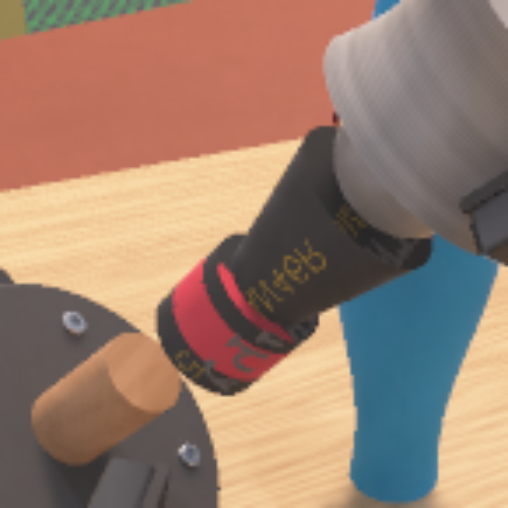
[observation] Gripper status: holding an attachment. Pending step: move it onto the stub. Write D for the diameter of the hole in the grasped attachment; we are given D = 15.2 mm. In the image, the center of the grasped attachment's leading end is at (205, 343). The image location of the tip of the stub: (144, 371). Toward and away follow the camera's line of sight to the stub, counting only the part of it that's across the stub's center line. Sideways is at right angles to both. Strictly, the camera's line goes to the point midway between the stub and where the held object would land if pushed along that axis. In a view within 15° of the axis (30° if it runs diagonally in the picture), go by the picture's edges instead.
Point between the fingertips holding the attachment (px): (458, 106)
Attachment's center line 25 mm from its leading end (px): (309, 251)
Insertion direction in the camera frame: [-0.69, 0.41, 0.60]
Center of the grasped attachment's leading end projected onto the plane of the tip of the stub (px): (161, 375)
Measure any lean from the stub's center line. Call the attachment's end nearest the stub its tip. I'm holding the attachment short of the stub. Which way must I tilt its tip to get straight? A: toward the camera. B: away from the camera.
B
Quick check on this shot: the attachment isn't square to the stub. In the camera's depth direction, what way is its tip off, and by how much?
Toward the camera, 3°
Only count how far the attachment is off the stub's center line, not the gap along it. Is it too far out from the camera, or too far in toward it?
Too far out from the camera, 3 mm.
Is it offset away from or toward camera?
Away
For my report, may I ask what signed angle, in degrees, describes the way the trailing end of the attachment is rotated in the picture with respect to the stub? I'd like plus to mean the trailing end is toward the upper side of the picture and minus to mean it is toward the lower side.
+5°
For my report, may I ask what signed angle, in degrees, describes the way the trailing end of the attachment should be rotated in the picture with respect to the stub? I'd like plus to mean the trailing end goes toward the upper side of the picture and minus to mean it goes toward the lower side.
-5°
